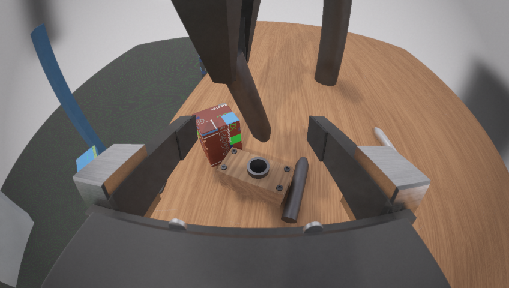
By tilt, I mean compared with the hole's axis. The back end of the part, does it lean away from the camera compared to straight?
No
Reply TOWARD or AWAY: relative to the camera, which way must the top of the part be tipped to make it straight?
AWAY
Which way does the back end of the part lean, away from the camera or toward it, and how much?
Toward the camera, 10 degrees.
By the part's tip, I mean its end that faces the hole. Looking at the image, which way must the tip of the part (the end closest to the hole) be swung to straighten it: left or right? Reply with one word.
left
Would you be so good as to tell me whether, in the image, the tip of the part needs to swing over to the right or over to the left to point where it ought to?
It needs to swing 15° over to the left.
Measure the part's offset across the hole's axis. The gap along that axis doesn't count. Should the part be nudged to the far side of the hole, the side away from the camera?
No
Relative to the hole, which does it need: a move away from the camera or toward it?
toward
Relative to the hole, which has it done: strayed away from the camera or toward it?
away
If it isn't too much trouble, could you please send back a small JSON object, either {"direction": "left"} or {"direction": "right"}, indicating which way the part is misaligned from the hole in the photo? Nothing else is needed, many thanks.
{"direction": "right"}
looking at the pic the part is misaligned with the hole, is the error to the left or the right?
to the right
